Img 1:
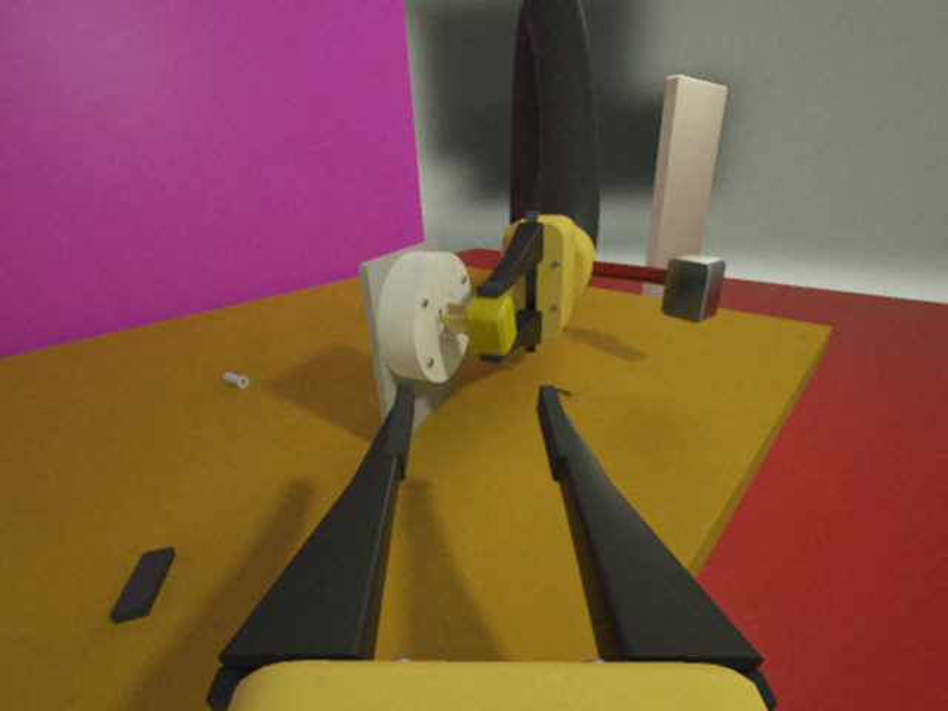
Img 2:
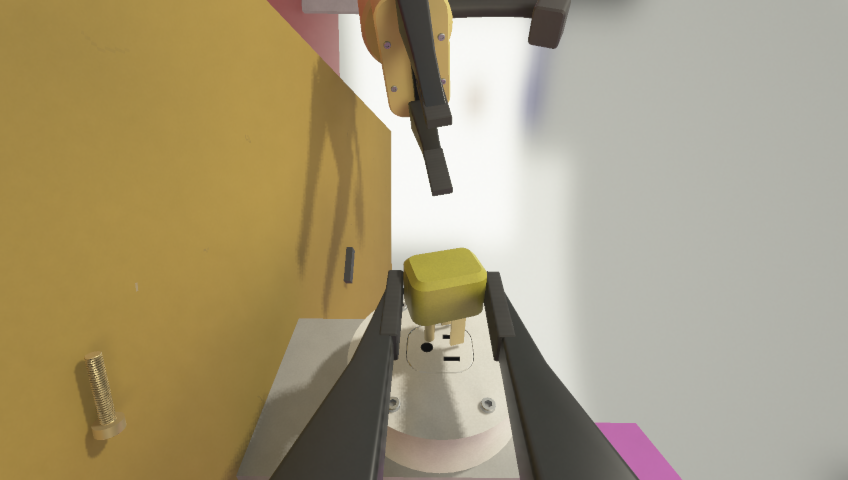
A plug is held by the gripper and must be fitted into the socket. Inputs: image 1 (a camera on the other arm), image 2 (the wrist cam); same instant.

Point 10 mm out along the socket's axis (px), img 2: (440,331)
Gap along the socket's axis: 1.9 mm
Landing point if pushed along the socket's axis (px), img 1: (441,319)
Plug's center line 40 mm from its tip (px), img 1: (506,326)
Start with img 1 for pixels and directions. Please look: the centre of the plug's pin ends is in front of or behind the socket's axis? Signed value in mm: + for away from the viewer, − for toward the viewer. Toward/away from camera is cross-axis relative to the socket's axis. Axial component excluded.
-5.0
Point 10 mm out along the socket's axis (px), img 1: (460,319)
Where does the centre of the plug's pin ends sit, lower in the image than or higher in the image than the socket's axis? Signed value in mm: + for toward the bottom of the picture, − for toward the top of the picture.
+1.1
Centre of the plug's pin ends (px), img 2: (441,335)
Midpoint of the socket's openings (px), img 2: (439,347)
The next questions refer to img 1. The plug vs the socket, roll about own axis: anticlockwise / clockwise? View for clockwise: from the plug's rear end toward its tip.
Anticlockwise
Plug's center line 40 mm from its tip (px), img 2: (444,267)
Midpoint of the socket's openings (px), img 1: (445,318)
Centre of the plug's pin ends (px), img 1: (444,320)
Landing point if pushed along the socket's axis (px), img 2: (441,338)
